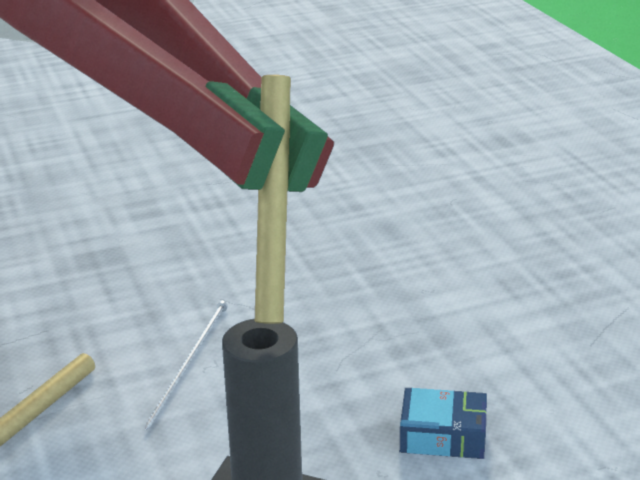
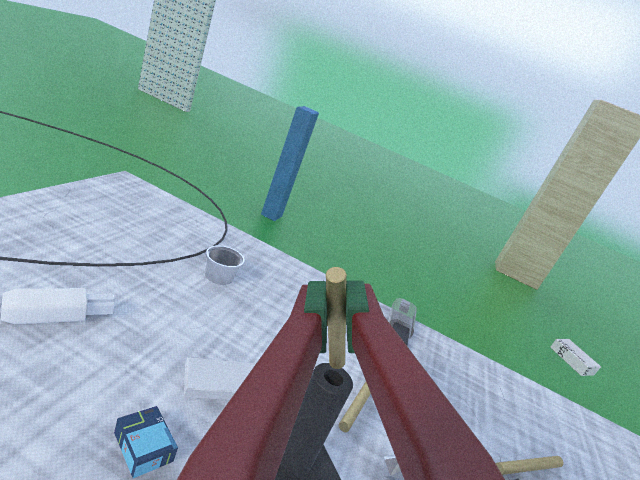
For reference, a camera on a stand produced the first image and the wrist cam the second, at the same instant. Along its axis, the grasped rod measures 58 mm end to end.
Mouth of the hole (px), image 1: (259, 338)
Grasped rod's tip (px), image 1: (269, 322)
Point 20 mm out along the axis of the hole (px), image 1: (256, 267)
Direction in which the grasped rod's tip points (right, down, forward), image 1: [-0.03, 1.00, 0.01]
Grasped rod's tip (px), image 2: (337, 362)
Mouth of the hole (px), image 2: (333, 377)
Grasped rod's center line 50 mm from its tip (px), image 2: (336, 289)
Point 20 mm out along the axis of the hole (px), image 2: (351, 342)
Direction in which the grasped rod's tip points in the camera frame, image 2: [0.03, 0.71, 0.70]
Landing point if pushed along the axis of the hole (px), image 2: (332, 372)
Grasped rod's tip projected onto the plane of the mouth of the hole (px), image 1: (269, 343)

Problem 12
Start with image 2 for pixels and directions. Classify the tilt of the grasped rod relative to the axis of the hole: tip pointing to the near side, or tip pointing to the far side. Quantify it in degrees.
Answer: Far side, 26.4°

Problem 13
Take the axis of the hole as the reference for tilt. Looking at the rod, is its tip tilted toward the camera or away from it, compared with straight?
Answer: away

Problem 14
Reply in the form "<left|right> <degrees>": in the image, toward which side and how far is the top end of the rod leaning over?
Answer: left 13.1

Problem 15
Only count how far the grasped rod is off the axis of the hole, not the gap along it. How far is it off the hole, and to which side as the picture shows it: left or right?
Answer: 2 mm to the left

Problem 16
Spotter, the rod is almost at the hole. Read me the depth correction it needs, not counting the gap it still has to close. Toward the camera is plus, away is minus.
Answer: +3 mm

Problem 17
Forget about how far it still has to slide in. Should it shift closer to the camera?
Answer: Yes
